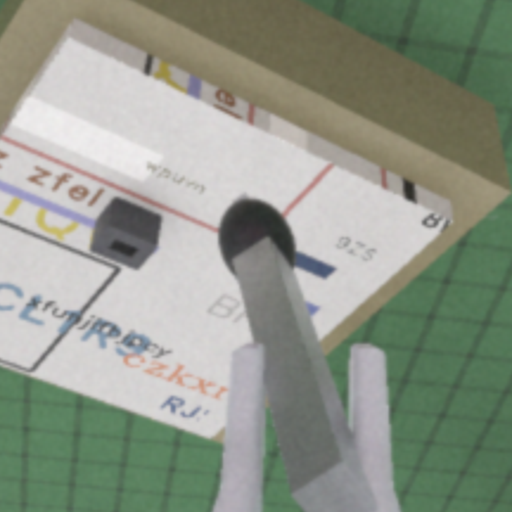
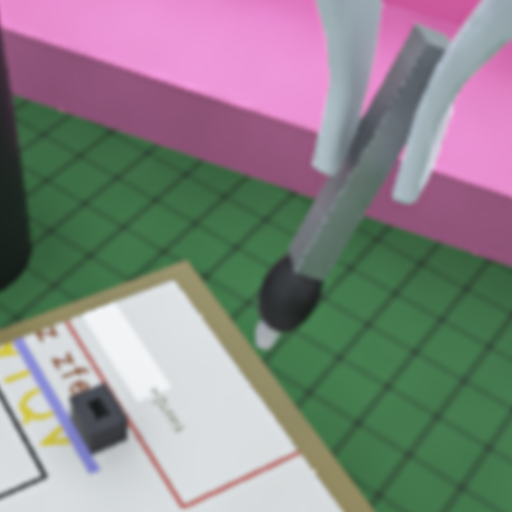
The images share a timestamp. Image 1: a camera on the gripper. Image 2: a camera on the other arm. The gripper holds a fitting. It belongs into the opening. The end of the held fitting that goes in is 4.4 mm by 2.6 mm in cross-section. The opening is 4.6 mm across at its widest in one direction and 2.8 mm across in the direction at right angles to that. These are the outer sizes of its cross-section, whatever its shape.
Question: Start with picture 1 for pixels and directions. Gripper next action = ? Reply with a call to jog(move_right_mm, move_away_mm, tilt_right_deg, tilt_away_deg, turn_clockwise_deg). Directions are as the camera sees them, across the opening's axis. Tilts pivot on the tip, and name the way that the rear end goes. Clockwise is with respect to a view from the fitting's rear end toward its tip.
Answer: jog(-19.1, 25.9, -8, 22, -28)
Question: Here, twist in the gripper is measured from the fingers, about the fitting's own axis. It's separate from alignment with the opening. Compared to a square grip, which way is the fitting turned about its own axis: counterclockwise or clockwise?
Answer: counterclockwise
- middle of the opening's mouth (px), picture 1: (123, 248)
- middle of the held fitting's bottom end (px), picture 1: (245, 203)
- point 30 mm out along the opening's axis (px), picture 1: (94, 400)
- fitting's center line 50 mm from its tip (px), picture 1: (307, 408)
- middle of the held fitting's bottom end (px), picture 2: (261, 342)
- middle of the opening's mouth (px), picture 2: (98, 407)
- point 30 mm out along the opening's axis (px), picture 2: (96, 304)
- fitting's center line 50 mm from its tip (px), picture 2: (391, 118)
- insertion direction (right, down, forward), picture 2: [-0.07, 0.61, 0.79]
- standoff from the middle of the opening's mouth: 9.7 mm
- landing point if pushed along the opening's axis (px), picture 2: (255, 373)
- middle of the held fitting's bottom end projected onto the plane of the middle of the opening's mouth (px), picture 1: (248, 159)
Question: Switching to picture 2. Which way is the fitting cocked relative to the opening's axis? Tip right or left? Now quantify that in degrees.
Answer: left, 19 deg
